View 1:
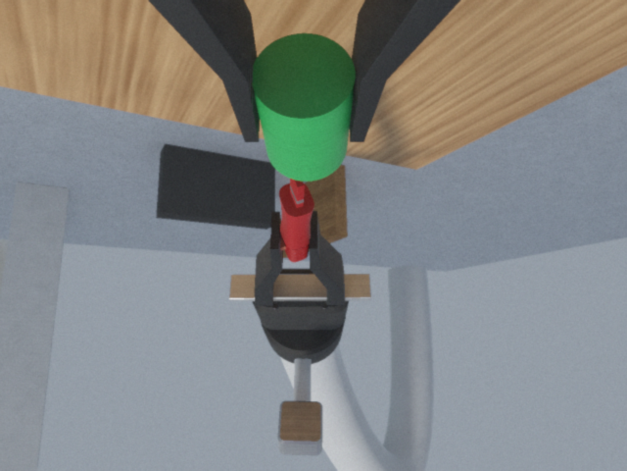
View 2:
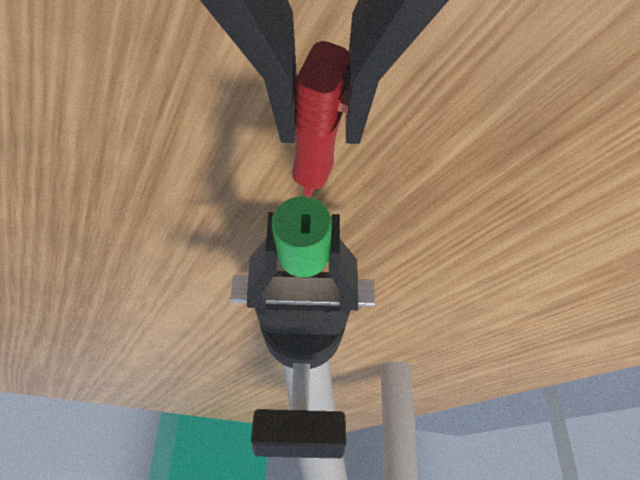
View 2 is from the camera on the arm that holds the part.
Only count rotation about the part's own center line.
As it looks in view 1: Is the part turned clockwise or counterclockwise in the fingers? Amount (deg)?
Counterclockwise, 21°
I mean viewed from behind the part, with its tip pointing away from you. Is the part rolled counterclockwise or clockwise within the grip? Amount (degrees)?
Clockwise, 21°
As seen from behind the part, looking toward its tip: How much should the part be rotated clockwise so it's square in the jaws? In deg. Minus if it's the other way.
-21
